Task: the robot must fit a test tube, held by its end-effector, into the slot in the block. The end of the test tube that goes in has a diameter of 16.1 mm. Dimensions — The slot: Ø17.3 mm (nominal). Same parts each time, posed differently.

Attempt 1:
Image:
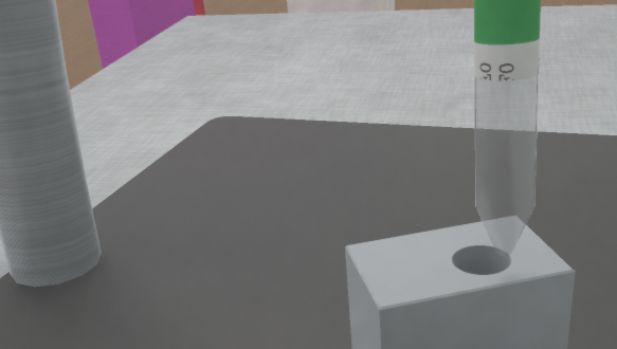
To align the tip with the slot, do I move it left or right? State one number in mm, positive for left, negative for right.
6.4

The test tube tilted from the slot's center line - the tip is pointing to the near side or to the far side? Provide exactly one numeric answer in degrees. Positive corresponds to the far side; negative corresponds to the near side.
-5.5

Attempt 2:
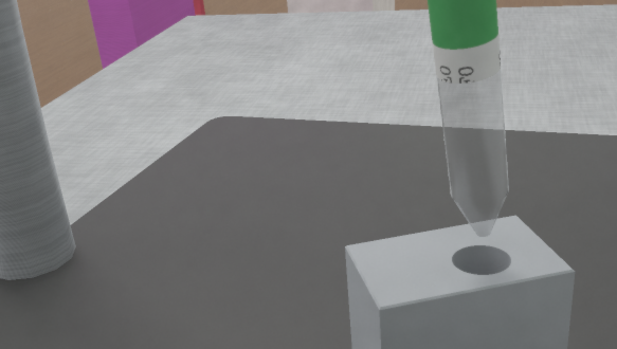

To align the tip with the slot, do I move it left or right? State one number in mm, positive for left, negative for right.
0.4

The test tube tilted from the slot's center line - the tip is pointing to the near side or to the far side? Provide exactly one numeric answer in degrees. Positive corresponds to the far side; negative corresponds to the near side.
6.5

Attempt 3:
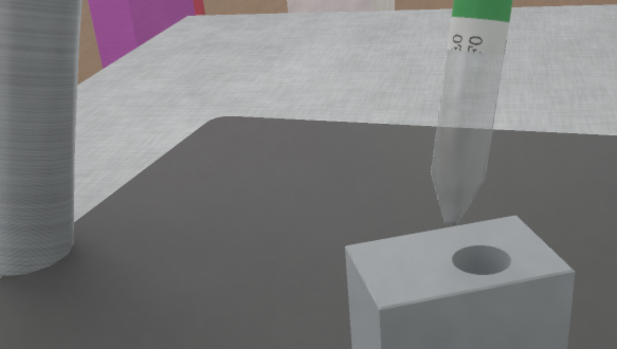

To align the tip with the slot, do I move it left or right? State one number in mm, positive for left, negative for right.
-9.2

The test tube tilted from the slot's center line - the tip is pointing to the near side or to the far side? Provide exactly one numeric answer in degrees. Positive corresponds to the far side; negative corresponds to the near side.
-14.5

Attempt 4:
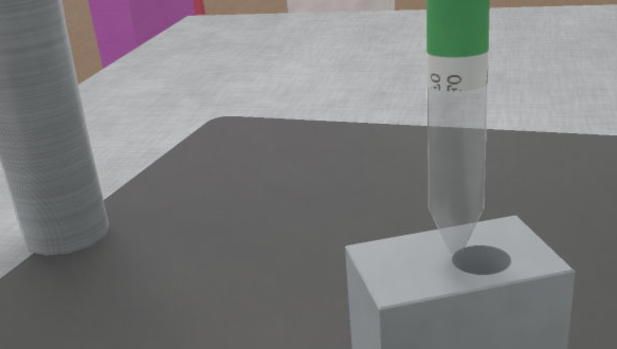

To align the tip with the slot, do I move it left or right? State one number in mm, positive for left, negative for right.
-7.6

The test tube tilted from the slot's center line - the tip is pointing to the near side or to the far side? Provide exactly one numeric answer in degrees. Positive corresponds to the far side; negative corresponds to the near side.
-3.5

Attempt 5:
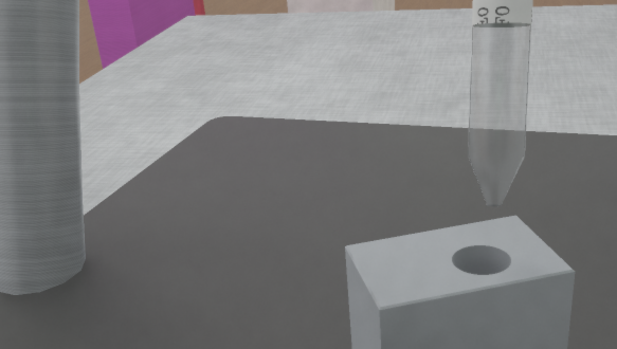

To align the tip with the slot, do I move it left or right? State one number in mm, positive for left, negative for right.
3.0

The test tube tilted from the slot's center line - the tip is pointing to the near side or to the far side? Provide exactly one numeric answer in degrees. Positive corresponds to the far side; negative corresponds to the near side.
-18.0

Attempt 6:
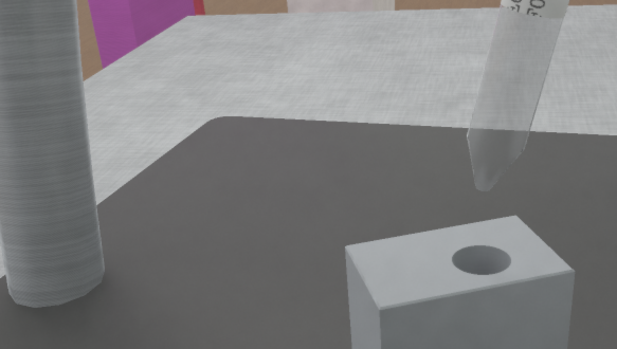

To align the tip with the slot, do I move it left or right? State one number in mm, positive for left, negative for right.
-0.3
